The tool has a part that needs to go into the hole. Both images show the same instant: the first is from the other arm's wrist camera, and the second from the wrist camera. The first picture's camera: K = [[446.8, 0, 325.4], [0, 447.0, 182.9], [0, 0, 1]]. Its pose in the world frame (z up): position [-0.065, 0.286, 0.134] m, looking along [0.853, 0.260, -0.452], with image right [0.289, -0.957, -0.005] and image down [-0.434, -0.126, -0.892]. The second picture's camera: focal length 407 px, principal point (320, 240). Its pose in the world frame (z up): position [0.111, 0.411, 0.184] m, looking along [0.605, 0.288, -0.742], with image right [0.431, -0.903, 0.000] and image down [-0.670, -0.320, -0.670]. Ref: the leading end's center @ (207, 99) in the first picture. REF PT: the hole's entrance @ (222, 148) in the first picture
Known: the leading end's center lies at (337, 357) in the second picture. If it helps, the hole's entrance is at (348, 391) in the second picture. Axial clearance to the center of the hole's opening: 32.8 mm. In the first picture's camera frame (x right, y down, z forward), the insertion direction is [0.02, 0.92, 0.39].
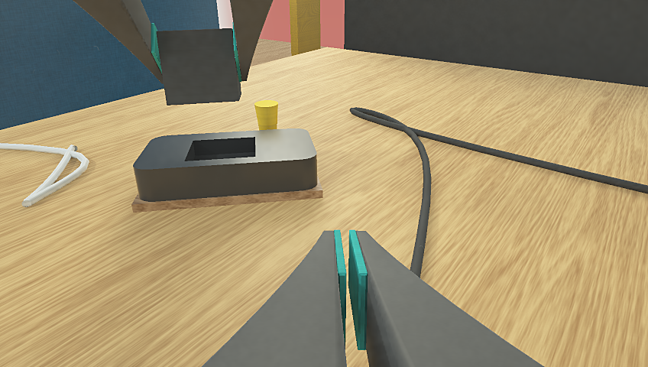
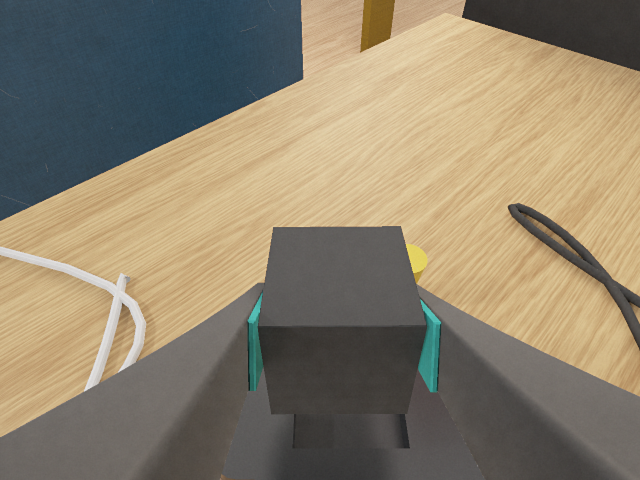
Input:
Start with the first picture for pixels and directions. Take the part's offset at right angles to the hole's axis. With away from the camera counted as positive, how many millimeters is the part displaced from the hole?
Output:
-3.1 mm

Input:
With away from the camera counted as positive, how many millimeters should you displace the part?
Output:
3.1 mm

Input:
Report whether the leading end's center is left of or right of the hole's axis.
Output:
left

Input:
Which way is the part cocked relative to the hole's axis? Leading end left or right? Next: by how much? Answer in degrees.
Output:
0°

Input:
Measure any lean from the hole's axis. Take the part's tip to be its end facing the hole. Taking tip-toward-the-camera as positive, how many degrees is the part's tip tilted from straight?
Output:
6 degrees

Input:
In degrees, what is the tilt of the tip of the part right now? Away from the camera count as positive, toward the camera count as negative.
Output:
-6°
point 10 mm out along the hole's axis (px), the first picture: (220, 133)
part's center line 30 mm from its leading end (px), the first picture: (201, 48)
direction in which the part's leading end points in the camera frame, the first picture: [0.04, 0.95, 0.29]
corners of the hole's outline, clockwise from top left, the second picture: (297, 345), (394, 345), (410, 448), (292, 448)
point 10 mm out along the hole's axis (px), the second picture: (349, 379)
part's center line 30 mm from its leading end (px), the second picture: (338, 294)
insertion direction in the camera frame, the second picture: [0.00, 0.72, 0.69]
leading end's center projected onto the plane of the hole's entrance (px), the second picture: (334, 400)
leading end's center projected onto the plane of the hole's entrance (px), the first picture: (213, 150)

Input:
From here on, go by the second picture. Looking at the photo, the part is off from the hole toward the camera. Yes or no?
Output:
Yes

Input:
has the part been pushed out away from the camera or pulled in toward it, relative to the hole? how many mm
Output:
pulled in toward the camera, 4.3 mm
